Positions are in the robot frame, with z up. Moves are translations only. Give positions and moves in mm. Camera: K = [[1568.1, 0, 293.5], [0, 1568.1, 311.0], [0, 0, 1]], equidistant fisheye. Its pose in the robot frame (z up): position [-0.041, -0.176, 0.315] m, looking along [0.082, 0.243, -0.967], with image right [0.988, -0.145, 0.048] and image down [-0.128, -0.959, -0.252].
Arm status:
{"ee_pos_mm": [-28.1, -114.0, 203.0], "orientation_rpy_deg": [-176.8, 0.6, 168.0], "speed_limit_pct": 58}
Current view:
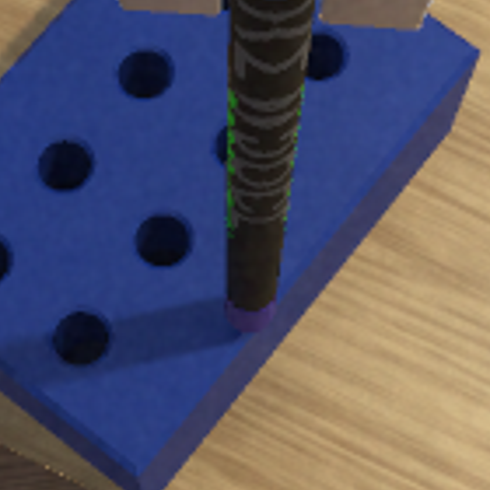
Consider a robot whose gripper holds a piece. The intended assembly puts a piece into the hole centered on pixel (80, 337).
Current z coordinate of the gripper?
203.0 mm

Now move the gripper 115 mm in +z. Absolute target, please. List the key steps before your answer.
Now at [-28.1, -114.0, 203.0]
Move by [0.0, 0.0, 115.0]
x: -28.1 + 0.0 = -28.1
y: -114.0 + 0.0 = -114.0
z: 203.0 + 115.0 = 318.0
=> [-28.1, -114.0, 318.0]

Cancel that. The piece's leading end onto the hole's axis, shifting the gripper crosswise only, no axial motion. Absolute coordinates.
[-55.3, -114.1, 203.0]
